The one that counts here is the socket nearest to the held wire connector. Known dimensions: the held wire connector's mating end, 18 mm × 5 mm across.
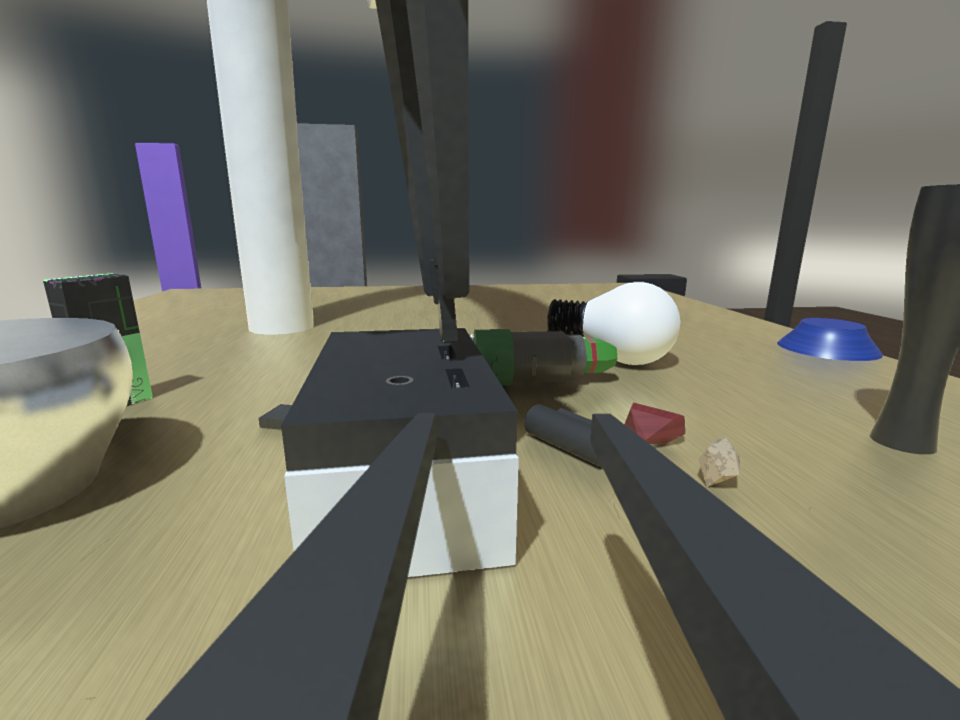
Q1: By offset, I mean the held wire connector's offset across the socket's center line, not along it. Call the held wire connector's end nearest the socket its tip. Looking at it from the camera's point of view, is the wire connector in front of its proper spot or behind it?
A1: front

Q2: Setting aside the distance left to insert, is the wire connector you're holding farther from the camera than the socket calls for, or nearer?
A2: Nearer

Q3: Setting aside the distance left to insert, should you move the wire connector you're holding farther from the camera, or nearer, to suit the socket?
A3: Farther

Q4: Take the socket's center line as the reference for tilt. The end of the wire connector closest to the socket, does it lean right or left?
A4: It leans right.

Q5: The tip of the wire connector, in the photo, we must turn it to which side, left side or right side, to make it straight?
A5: left

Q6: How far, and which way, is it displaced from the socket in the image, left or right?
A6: 0.7 mm right

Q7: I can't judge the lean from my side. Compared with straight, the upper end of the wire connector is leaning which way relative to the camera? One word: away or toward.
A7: away
